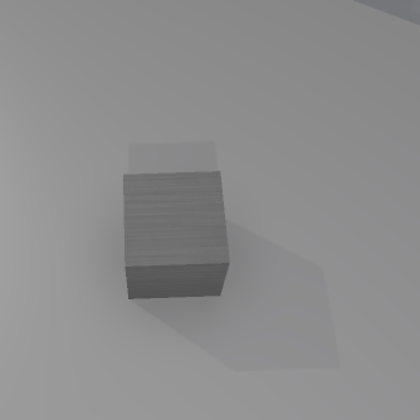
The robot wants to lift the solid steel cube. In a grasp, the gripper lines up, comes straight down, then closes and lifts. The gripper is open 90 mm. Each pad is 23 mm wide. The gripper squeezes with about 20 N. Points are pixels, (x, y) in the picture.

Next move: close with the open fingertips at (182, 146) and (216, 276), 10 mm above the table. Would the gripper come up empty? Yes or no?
Yes
